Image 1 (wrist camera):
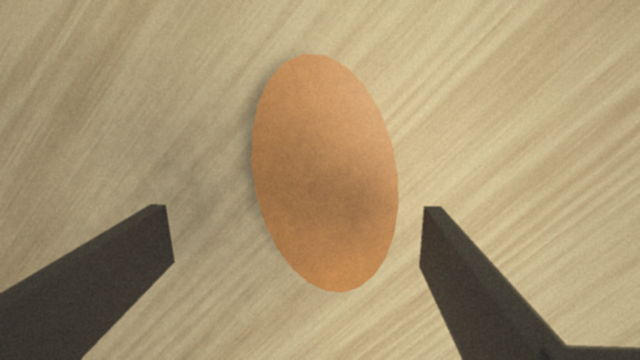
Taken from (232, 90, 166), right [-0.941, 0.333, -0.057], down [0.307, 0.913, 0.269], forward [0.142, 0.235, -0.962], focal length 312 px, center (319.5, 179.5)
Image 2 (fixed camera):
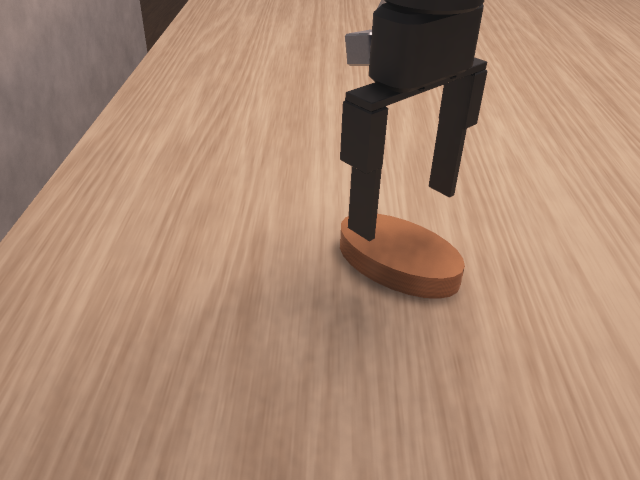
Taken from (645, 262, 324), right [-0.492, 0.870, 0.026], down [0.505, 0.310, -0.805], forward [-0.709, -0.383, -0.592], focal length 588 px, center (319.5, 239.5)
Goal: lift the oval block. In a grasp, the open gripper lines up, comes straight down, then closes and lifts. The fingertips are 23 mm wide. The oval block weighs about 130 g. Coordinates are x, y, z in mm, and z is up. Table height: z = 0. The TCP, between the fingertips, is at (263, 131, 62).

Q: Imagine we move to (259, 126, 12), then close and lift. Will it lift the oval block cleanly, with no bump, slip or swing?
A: Yes

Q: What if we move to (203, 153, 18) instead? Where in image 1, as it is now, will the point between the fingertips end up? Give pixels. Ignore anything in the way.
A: (436, 199)

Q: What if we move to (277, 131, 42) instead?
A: (270, 222)

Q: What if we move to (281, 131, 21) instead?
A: (272, 208)

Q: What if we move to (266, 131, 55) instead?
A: (289, 227)

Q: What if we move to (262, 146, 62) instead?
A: (310, 267)

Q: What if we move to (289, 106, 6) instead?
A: (246, 161)

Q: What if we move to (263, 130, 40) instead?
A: (299, 209)
